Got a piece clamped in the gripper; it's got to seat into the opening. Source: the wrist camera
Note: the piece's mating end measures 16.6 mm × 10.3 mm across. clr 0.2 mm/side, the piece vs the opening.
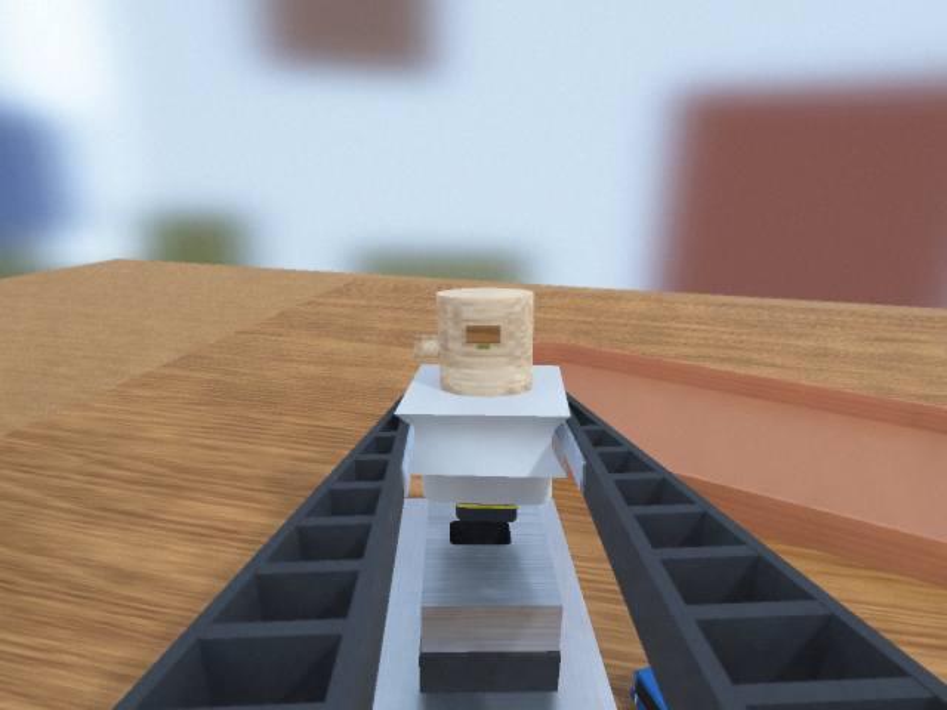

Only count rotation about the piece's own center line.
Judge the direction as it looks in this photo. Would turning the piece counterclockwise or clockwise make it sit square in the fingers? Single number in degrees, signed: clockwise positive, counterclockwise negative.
-6

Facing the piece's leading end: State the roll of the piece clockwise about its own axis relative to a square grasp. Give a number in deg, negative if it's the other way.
-6

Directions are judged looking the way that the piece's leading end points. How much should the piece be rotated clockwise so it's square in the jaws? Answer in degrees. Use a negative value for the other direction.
-6

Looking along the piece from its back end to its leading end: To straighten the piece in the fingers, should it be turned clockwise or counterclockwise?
Counterclockwise
